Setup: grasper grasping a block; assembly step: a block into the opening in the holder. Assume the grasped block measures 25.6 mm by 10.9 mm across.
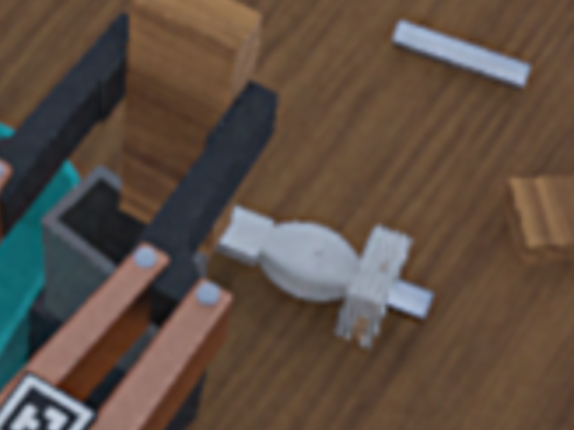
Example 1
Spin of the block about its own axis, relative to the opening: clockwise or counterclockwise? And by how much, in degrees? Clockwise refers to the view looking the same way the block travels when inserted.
counterclockwise, 10.1°
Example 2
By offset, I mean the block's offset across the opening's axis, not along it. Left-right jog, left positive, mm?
13 mm
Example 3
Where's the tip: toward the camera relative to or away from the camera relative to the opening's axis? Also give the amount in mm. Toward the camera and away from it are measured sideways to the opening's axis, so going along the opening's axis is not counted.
toward, 11 mm
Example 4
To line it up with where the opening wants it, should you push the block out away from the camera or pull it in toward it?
Push out
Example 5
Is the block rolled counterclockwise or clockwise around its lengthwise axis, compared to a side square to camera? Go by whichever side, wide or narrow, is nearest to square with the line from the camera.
clockwise
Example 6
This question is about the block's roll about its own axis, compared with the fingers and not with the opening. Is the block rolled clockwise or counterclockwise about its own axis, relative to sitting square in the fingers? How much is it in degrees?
counterclockwise, 1.6°
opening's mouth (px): x=124, y=233
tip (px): x=175, y=216
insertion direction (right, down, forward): [0.05, 0.53, 0.85]
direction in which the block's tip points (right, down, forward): [0.03, 0.53, 0.85]
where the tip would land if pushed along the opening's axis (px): x=171, y=273
